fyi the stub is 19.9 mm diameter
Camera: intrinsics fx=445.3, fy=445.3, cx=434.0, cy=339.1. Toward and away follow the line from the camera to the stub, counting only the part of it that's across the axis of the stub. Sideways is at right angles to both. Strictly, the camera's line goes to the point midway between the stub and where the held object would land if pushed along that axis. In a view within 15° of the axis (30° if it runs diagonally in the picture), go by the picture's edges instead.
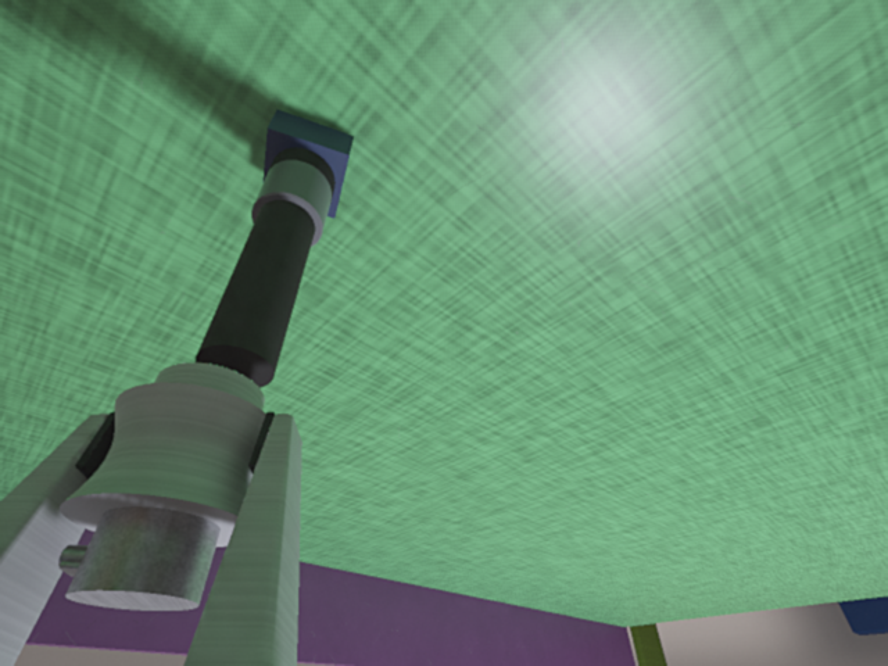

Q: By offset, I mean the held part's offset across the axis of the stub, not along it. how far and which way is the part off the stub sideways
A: 3.2 mm left
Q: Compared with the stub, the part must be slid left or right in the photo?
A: Right
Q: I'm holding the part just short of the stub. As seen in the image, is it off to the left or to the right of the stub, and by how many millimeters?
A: To the left, 3.2 mm
